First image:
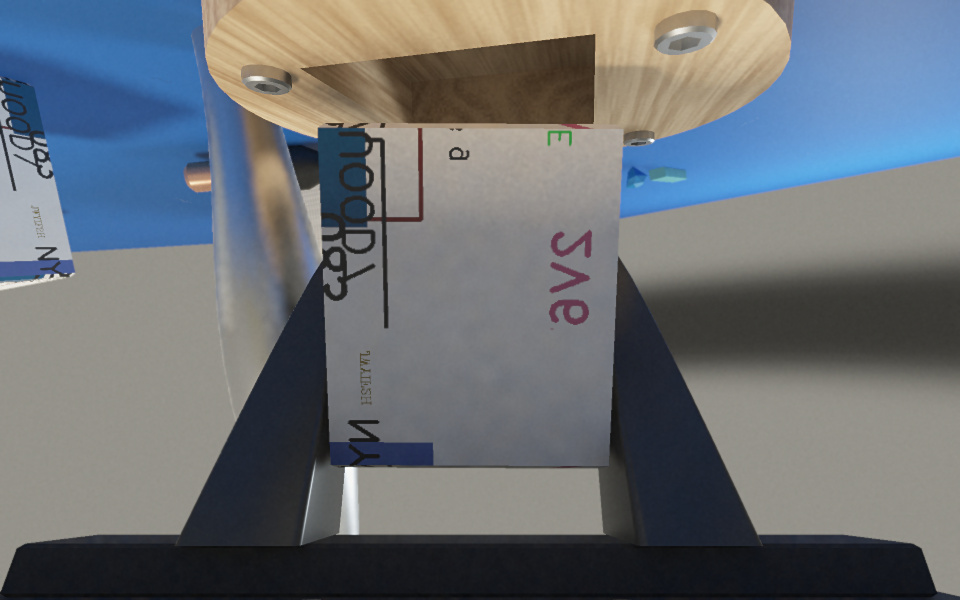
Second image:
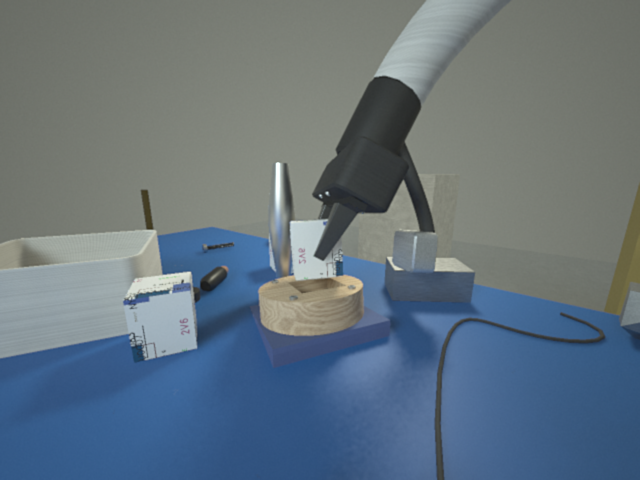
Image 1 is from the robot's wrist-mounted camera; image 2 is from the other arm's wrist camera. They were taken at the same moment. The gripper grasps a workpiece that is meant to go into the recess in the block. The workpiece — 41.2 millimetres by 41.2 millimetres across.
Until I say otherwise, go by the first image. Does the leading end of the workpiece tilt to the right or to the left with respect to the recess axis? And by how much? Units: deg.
Right, 0.3°
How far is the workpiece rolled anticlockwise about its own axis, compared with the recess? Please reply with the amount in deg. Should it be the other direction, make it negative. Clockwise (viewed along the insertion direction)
-14.2
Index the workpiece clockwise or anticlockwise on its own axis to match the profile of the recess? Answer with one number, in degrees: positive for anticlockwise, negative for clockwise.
14.2
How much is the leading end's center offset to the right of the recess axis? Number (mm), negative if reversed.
-0.4
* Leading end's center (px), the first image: (472,153)
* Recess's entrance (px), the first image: (474,102)
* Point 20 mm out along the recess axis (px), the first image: (475,214)
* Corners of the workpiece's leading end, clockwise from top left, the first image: (325,122), (615,124), (561,172), (387,171)
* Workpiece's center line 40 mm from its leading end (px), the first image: (472,368)
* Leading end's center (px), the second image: (316,273)
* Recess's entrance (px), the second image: (315,283)
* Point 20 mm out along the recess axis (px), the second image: (314,262)
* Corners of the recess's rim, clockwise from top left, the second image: (287,282), (326,276), (346,285), (301,293)
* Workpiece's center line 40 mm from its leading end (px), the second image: (314,230)
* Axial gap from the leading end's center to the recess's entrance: 9.4 mm
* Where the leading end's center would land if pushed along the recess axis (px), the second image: (317,283)
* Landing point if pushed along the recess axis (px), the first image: (472,99)
